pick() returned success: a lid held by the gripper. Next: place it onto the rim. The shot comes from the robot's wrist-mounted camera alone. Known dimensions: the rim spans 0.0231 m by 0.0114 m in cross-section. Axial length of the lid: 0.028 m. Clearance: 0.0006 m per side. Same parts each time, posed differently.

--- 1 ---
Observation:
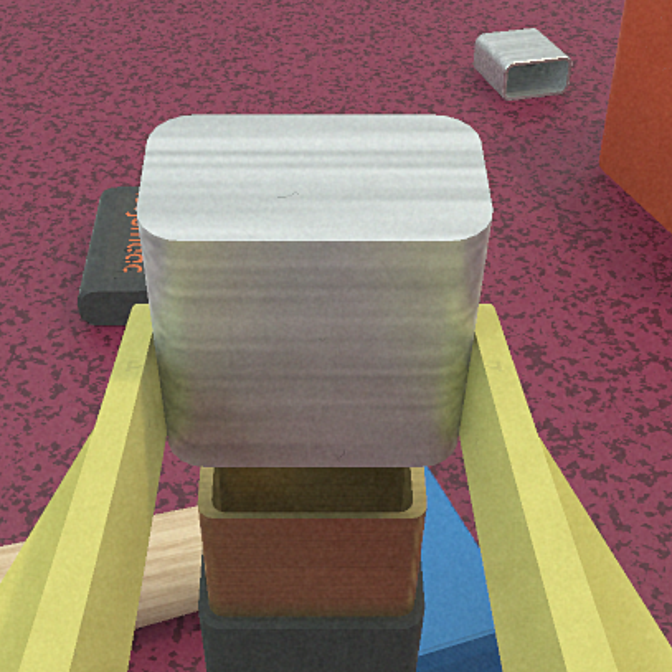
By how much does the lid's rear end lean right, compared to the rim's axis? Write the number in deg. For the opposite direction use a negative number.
0
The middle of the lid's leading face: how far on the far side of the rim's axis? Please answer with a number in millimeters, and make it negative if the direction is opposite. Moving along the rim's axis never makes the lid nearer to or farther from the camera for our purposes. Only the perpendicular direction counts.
0.0
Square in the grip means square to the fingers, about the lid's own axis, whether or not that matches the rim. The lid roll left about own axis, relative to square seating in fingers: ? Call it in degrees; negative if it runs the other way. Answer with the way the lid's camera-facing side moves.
0
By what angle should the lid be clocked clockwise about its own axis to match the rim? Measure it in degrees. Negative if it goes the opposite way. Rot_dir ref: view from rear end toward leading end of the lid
0
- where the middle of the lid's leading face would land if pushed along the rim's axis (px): (312, 471)
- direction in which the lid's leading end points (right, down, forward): [0.00, 0.71, 0.71]
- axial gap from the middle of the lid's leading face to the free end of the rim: 11.1 mm

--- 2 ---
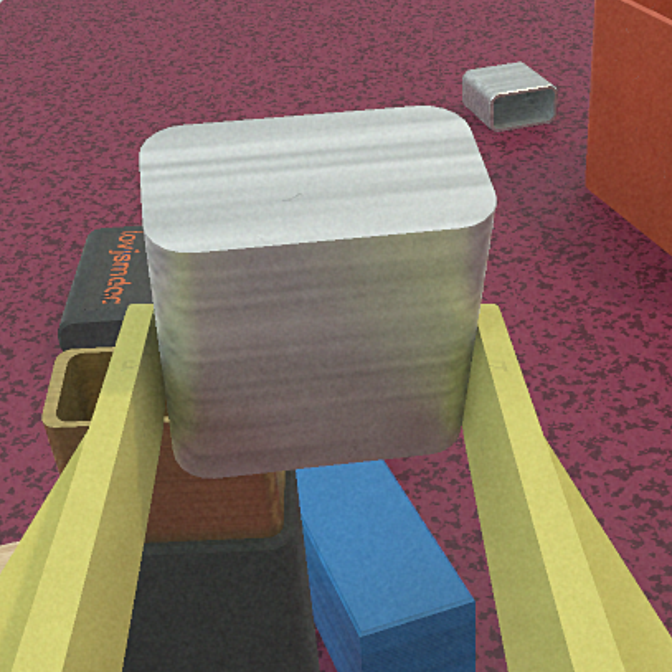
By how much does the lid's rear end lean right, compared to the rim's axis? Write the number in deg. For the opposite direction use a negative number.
3
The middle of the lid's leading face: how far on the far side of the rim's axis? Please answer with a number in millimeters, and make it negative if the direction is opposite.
-10.4
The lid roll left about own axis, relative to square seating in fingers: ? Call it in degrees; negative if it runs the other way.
-8
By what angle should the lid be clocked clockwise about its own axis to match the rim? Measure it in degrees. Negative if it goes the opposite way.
8
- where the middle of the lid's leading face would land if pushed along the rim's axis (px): (315, 430)
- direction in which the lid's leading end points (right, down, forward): [0.00, 0.71, 0.71]
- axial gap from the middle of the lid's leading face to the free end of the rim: 3.9 mm

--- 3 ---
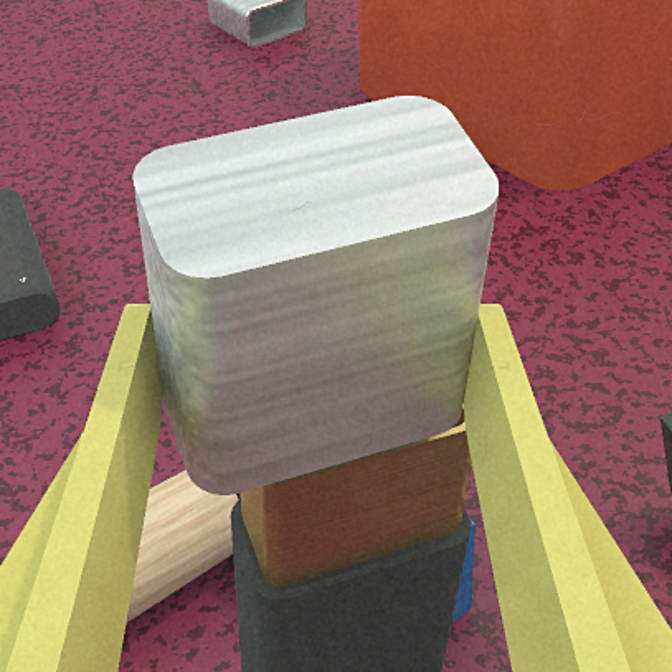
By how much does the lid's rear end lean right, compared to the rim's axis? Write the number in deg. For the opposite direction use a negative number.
0
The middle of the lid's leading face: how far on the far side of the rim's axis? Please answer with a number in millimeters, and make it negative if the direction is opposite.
-2.4
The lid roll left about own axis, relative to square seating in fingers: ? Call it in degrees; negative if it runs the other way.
-19
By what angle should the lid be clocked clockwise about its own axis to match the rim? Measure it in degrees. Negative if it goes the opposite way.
0
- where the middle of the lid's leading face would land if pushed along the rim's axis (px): (311, 428)
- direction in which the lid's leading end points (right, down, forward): [0.00, 0.69, 0.72]
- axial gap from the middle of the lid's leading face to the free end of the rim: 4.3 mm

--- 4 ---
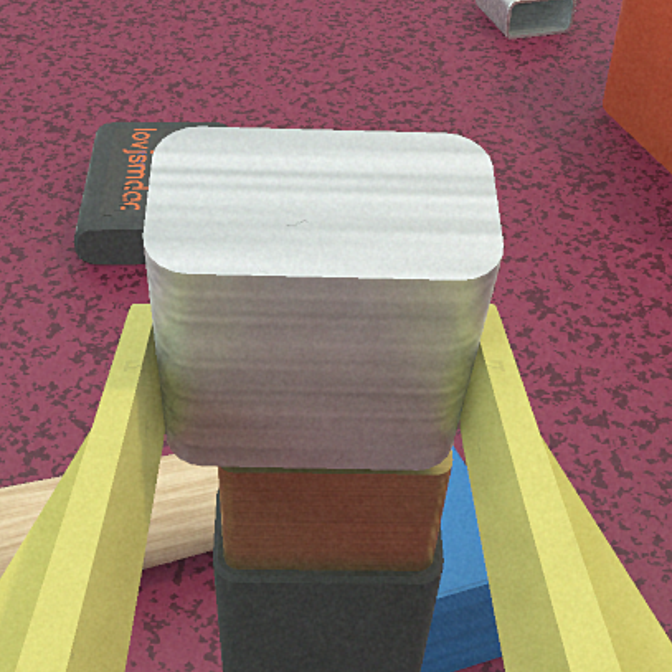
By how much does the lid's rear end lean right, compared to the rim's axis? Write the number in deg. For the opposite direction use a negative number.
1
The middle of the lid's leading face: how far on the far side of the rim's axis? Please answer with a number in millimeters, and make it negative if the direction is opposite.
-0.5
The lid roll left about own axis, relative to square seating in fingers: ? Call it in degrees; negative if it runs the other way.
0
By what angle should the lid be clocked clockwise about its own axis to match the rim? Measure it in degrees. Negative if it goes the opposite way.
0
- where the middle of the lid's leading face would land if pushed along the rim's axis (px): (308, 427)
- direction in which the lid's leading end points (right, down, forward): [-0.03, 0.63, 0.78]
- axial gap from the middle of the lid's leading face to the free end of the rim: 4.8 mm

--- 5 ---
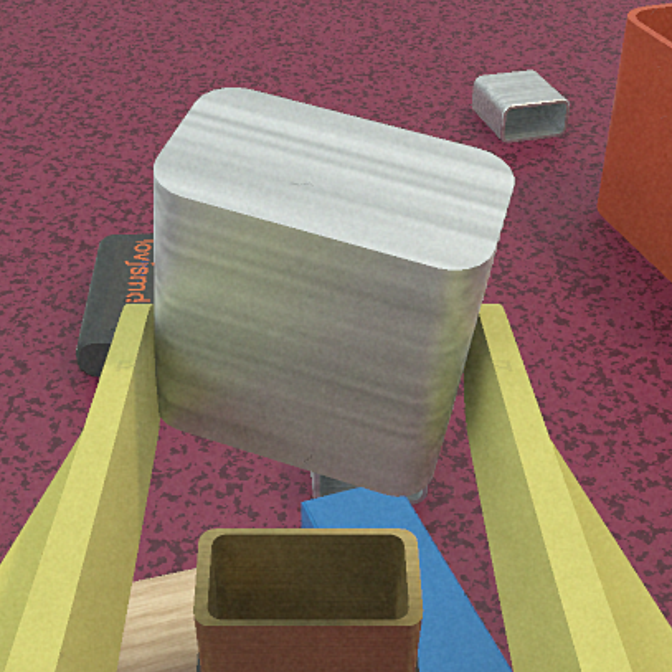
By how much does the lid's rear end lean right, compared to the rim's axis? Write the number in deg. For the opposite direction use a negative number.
5
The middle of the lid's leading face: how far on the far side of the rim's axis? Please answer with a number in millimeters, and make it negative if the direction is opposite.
7.3
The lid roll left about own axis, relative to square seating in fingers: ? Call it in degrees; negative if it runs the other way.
18
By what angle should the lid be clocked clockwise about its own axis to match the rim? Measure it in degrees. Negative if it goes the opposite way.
-18
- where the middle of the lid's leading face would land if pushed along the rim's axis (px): (305, 516)
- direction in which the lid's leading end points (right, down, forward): [-0.09, 0.72, 0.69]
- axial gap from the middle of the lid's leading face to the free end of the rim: 18.9 mm

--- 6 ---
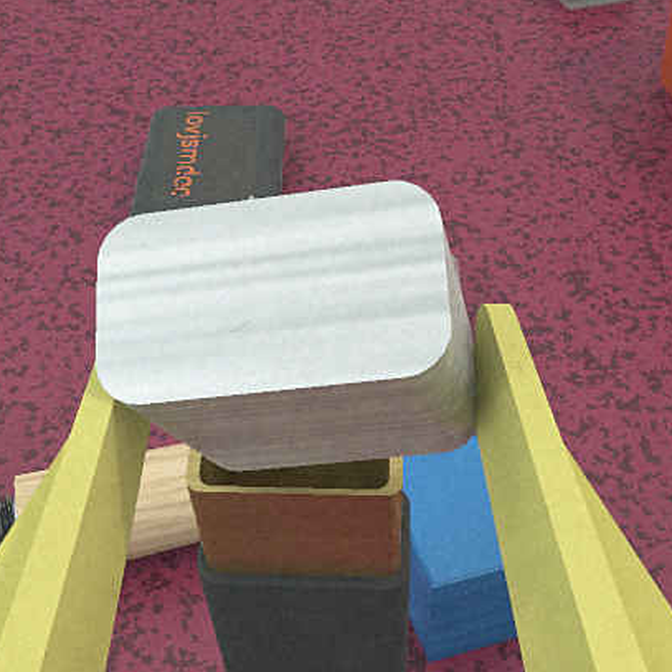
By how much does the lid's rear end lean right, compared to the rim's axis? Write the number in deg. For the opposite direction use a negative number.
-11
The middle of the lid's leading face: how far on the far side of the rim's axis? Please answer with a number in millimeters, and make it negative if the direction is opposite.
-1.7
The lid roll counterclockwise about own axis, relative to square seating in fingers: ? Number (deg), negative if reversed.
3
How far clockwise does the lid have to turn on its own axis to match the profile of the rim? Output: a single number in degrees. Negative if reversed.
3
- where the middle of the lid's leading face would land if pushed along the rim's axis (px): (340, 456)
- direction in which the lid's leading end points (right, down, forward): [0.21, 0.33, 0.92]
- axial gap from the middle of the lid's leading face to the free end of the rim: 13.8 mm

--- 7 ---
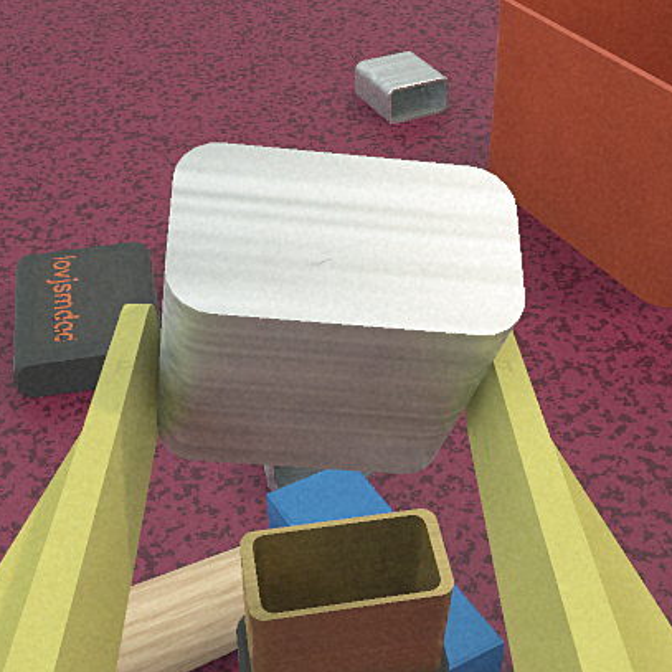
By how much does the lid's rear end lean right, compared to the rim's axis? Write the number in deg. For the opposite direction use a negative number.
8
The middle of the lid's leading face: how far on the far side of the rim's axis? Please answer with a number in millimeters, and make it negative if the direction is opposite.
1.7
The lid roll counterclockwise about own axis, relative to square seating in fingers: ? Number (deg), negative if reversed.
-1
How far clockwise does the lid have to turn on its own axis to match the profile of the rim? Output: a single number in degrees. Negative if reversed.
-9
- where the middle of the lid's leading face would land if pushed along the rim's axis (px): (300, 547)
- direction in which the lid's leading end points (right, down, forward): [-0.13, 0.51, 0.85]
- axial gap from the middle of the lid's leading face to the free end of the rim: 27.6 mm
